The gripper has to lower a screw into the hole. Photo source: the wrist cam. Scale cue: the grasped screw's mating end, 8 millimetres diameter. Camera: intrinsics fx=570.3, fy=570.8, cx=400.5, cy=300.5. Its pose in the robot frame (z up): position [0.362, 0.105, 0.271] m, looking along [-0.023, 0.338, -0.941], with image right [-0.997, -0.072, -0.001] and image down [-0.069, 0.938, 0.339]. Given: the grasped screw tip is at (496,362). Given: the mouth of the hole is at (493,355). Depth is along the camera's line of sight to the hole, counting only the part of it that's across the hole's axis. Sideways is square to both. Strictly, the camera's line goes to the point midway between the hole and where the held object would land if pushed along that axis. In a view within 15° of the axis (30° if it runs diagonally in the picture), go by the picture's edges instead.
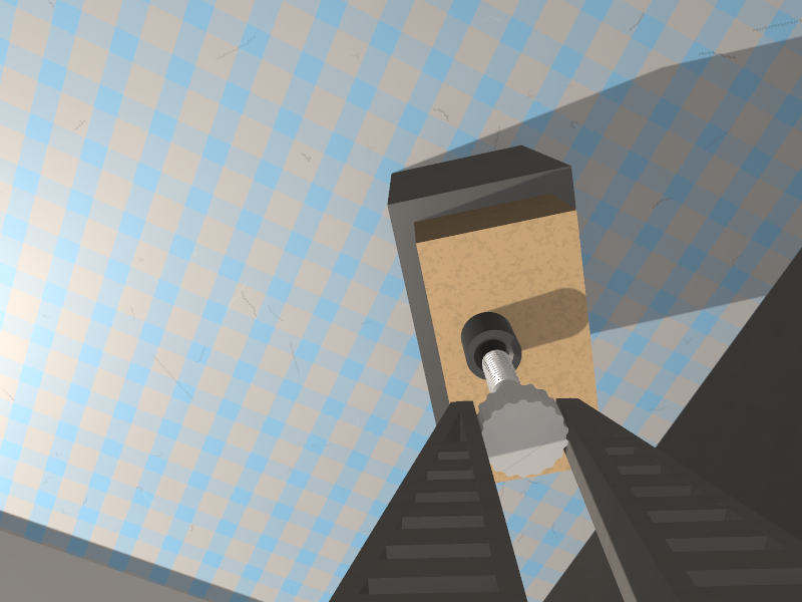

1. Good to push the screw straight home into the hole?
Yes. It's lined up and straight, so push it straight in.
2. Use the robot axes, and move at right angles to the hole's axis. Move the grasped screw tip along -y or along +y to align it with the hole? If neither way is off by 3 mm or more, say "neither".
neither
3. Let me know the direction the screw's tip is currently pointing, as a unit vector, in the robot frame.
[0.00, 0.00, -1.00]
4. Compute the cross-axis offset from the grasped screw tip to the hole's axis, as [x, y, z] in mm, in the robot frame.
[-0.2, 0.4, 0.0]
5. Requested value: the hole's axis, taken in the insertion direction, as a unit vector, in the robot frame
[0.00, 0.00, -1.00]
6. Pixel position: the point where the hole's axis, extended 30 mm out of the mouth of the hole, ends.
(513,411)
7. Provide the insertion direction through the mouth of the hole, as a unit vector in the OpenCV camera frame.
[0.00, -0.34, 0.94]
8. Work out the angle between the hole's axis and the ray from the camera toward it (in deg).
27°
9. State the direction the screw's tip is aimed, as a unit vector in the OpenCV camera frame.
[0.00, -0.34, 0.94]
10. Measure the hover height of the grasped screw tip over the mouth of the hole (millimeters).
5 mm
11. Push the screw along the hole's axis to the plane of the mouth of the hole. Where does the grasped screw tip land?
(493,354)
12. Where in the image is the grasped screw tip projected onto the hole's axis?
(496,363)
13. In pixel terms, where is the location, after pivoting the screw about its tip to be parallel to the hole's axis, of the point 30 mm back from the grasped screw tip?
(516,421)
